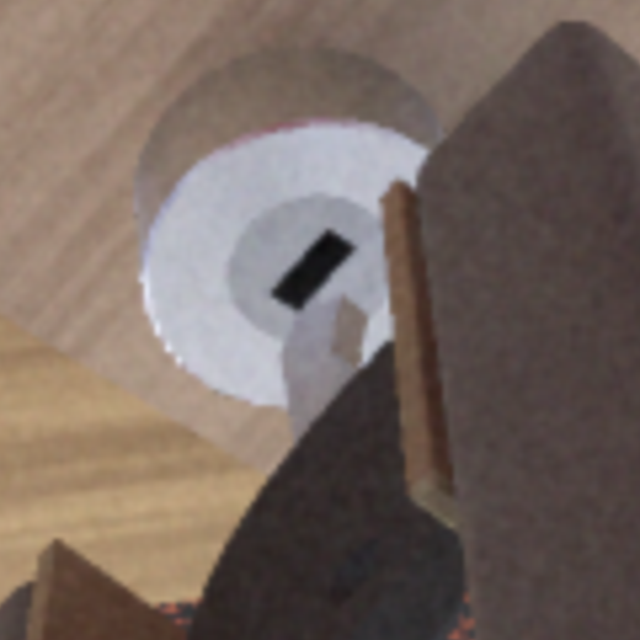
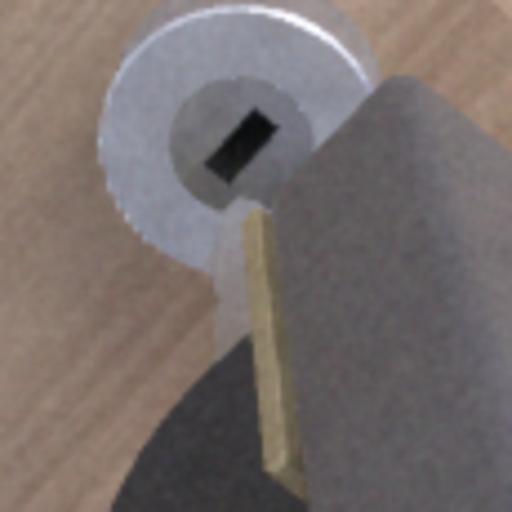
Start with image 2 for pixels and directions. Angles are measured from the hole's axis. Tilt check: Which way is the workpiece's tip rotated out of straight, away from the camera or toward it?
The tip is rotated 13° toward the camera.
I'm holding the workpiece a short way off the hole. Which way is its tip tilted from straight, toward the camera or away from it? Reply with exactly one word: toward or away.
toward
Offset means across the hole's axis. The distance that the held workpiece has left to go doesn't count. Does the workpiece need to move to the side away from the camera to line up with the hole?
No
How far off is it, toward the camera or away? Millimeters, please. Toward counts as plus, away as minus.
-2.3 mm
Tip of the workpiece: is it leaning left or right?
Left.
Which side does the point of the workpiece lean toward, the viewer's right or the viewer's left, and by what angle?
The viewer's left, 5°
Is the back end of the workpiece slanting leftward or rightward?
It slants rightward.
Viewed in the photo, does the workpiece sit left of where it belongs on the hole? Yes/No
No
